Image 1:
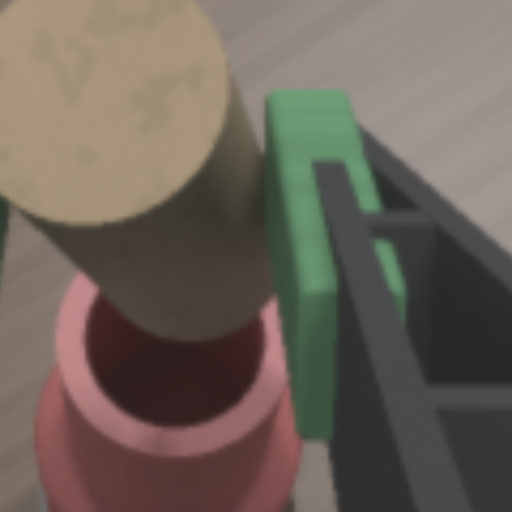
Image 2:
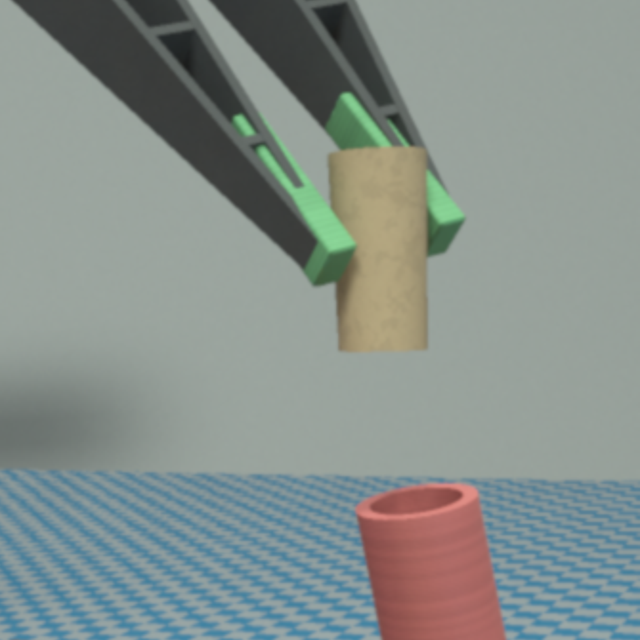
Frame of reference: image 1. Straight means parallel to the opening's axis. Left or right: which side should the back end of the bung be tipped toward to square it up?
Right
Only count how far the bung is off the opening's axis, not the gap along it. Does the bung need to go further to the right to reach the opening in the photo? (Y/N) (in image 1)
N
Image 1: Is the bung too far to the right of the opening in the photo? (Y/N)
Y
